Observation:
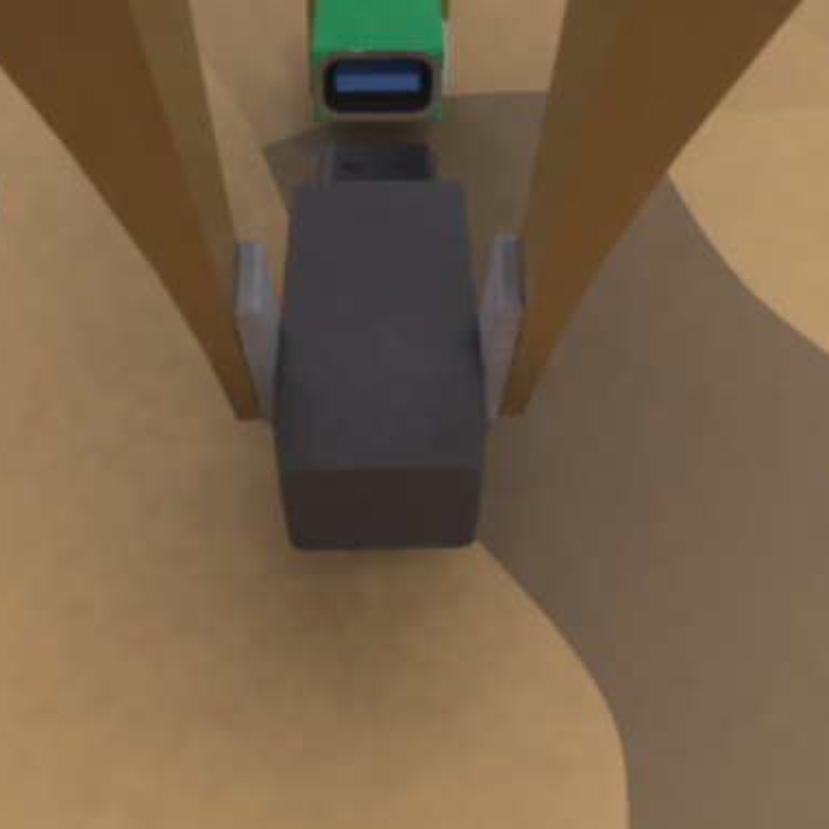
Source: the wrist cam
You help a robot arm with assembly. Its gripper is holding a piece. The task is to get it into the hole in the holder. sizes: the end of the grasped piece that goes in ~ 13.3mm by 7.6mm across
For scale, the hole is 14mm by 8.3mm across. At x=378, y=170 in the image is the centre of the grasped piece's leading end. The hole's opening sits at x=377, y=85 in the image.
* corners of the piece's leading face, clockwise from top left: x=319, y=143, x=436, y=142, x=435, y=196, x=321, y=197
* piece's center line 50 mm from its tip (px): x=381, y=495
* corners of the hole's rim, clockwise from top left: x=322, y=59, x=433, y=57, x=431, y=112, x=324, y=113
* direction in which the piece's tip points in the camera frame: [-0.07, -0.82, 0.57]
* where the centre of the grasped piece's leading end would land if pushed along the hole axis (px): x=377, y=86
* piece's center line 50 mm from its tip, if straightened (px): x=381, y=495
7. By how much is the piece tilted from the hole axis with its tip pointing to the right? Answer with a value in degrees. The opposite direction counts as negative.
0
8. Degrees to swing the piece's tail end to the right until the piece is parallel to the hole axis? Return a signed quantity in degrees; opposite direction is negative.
0
